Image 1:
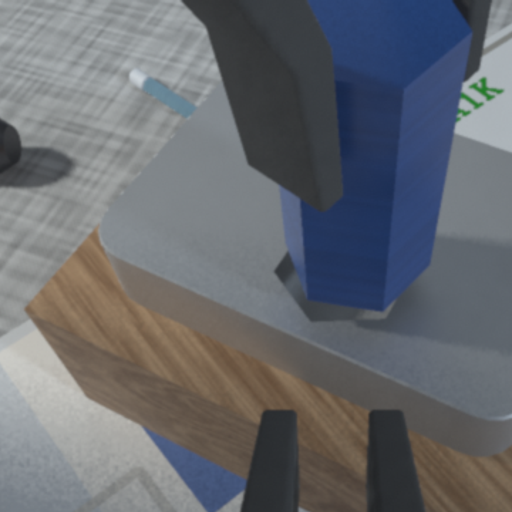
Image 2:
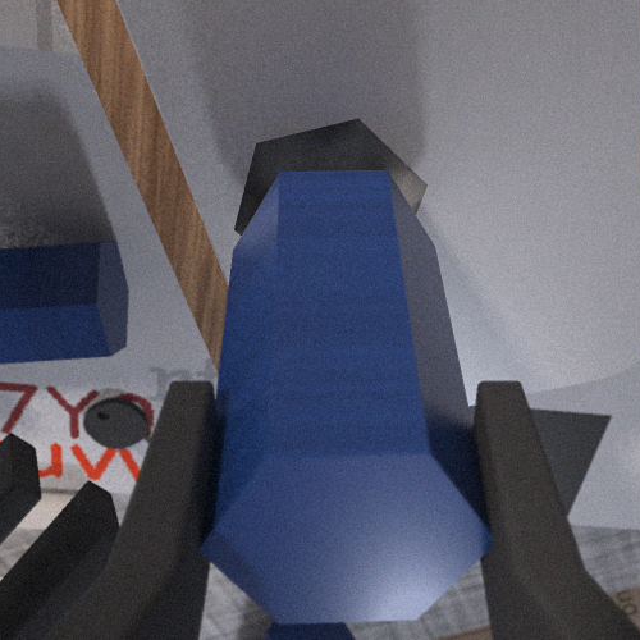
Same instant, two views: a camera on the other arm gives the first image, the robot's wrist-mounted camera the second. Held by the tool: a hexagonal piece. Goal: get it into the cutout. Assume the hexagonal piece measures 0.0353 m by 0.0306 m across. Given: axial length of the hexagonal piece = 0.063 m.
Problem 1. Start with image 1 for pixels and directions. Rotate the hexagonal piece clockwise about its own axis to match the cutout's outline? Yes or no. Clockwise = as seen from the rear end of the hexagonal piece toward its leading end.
no
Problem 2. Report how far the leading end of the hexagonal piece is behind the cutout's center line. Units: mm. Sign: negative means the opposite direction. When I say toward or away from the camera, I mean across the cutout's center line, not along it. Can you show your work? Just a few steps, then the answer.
Image 1: leading end at x=356, y=253, cutout at x=344, y=268
Image 2: leading end at x=334, y=248, cutout at x=329, y=207
Let g be the gap along the axis, d the offset away from image 1's camera, and s the offset to the right in image 1
s ≈ 3.0 mm
In image 1 it looks 3.5 mm out along the axis: 0.6 g + 0.8 d - 0.01 s = 3.5
In image 2 it looks 7.1 mm out along the axis: 0.5 g - 0.54 d + 0.68 s = 7.1
Solving: g = 8.2 mm, d = -1.8 mm
=> -1.8
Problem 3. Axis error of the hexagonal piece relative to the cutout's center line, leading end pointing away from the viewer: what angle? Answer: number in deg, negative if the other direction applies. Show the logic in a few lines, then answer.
Leading end at x=356, y=253
50 mm back along its center line: x=362, y=84
If it were straight, that would be at x=359, y=81
The difference has a component of 2.8 px toward the viewer
At about 3.75 px/mm, that's 2.8 / 3.75 = 0.7 mm
Its rear end leans asin(0.7 / 50) = 1° that way, so its leading end points away from the viewer
=> 1
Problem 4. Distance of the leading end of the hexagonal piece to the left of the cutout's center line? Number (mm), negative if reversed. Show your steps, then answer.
Leading end at x=356, y=253, cutout at x=344, y=268
Gap along the axis ≈ 8.2 mm
Pushed straight in, it lands at x=356, y=273
Its miss has a component of 11.8 px to the right
Scale that way ≈ 3.99 px/mm
Offset = 11.8 / 3.99 = 3.0 mm
=> -3.0
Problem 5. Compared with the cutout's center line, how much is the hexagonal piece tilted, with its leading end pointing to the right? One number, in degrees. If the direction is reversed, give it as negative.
-1
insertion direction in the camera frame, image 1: [0.02, 0.51, 0.86]
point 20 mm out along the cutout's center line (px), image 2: x=332, y=270
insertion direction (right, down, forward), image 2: [-0.04, -0.58, 0.81]
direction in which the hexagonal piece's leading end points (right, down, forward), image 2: [-0.04, -0.60, 0.80]
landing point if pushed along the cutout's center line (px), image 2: x=333, y=223
